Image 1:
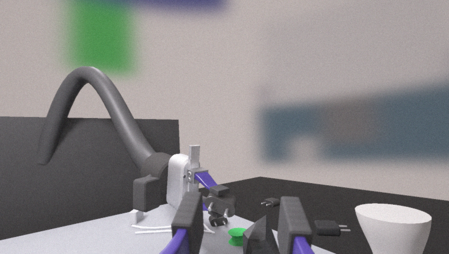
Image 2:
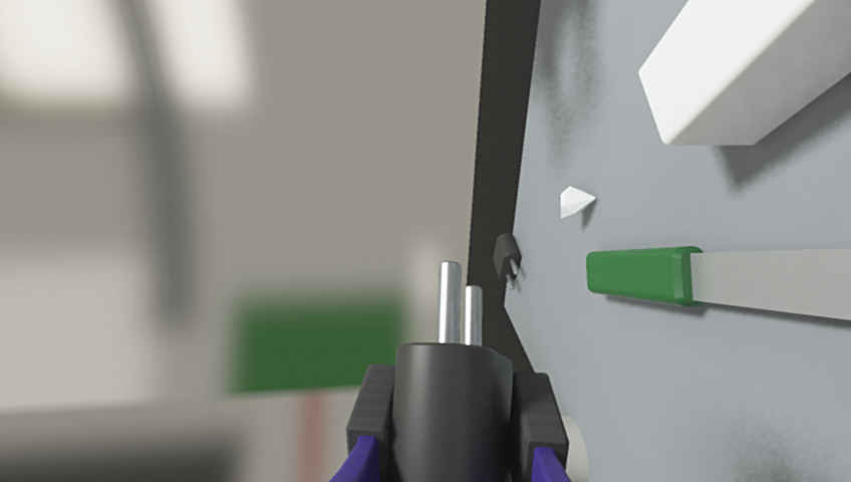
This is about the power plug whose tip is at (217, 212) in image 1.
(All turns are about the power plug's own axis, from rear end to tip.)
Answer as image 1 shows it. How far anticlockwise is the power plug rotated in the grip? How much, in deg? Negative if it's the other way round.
-15
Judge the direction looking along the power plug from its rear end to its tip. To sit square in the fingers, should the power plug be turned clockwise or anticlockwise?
clockwise
